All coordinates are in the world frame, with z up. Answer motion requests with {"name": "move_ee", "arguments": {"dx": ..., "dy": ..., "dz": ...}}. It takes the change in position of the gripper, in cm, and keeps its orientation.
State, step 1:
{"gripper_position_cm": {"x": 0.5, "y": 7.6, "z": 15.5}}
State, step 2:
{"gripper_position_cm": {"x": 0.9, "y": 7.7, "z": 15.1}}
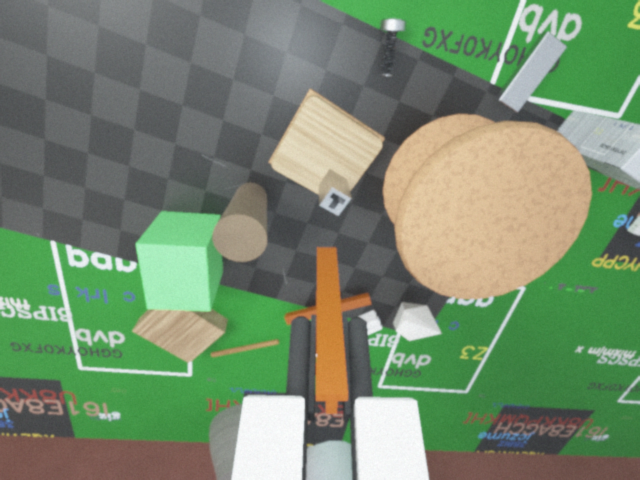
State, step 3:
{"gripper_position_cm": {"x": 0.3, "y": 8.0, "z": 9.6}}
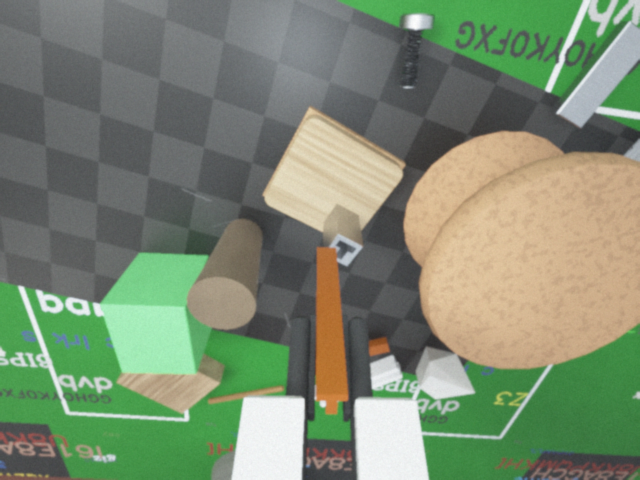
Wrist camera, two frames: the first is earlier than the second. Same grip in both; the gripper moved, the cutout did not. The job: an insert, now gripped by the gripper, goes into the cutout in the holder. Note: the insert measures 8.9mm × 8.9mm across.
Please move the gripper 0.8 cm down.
{"name": "move_ee", "arguments": {"dx": 0.0, "dy": 0.0, "dz": -0.8}}
